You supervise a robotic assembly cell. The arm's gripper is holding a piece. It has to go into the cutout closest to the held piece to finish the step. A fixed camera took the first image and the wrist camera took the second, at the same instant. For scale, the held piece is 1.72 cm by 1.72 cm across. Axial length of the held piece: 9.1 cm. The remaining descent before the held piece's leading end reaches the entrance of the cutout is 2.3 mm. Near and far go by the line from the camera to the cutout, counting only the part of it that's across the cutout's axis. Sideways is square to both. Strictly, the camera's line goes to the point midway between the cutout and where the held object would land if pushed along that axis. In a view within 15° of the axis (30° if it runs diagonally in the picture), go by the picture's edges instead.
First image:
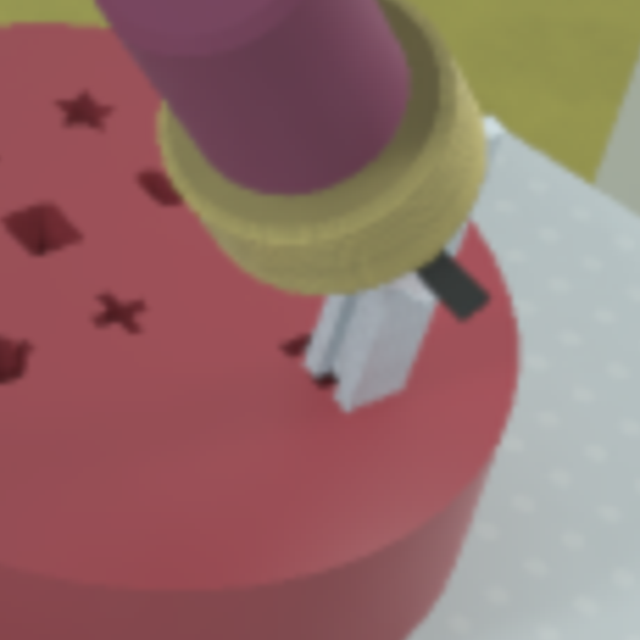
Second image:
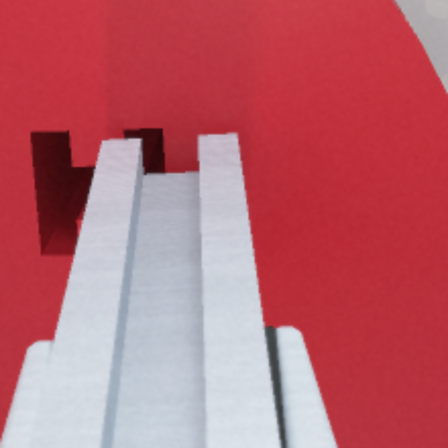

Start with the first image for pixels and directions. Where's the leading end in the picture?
[352, 375]
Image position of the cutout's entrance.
[326, 356]
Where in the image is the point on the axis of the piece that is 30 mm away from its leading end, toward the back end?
[382, 296]
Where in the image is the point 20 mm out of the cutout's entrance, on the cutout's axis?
[343, 300]
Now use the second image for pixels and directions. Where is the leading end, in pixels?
[173, 199]
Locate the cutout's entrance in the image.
[101, 193]
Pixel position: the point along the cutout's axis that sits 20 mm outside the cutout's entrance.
[73, 254]
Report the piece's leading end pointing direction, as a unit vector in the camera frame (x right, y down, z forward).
[-0.05, -0.27, 0.96]
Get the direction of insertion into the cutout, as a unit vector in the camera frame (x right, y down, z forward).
[0.03, -0.25, 0.97]
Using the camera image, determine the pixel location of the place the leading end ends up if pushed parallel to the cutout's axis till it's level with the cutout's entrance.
[175, 193]
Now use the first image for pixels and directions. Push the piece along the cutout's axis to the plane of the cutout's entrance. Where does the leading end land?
[350, 382]
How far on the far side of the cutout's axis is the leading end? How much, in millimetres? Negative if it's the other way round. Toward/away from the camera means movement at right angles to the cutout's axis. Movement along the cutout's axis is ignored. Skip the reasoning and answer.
-6.6
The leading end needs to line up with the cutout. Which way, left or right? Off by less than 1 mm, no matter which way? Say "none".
left
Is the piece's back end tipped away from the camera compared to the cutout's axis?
no
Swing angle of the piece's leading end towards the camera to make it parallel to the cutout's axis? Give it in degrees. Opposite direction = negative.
4
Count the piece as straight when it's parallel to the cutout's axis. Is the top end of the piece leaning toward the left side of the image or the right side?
Right side
